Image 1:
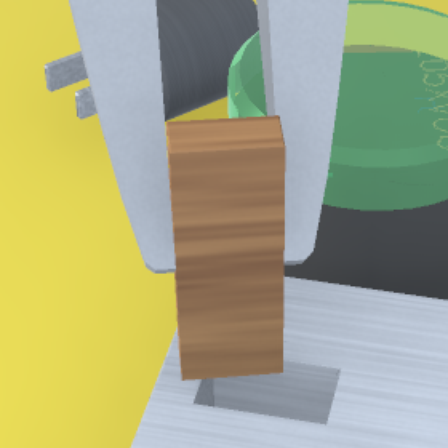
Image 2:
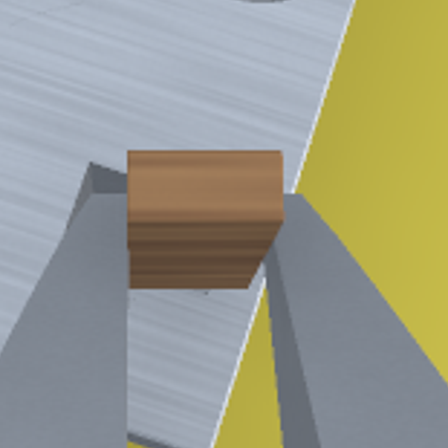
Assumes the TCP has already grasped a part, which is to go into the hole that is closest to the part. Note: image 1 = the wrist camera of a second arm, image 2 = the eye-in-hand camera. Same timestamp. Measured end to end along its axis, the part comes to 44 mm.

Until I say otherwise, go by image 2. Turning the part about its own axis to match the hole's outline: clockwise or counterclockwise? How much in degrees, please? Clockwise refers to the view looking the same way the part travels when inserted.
19 degrees clockwise
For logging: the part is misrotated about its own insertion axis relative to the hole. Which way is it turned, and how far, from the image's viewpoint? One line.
counterclockwise 19 degrees
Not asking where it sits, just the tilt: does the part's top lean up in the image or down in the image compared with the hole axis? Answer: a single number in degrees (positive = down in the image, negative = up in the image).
0
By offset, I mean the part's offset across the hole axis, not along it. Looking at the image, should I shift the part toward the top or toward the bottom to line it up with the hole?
Shift it toward the top of the image.
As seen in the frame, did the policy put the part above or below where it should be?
Below
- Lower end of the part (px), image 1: x=230, y=361
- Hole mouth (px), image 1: x=268, y=386
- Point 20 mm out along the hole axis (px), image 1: x=268, y=290
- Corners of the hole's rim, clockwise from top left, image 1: x=212, y=349, x=341, y=369, x=326, y=424, x=192, y=403
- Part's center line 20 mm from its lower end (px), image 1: x=228, y=265
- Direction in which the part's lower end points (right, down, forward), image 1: [-0.02, 0.70, 0.71]
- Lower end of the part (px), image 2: x=188, y=261
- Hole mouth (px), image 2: x=147, y=227
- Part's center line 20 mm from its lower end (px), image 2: x=194, y=232
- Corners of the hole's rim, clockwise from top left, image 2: x=89, y=161, x=235, y=209, x=206, y=295, x=59, y=246
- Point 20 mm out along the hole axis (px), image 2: x=149, y=194
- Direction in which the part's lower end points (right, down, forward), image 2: [0.00, 0.22, 0.98]
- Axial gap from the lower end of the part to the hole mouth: 1 mm
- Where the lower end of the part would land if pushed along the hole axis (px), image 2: x=187, y=263
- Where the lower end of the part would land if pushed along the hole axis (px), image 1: x=230, y=367
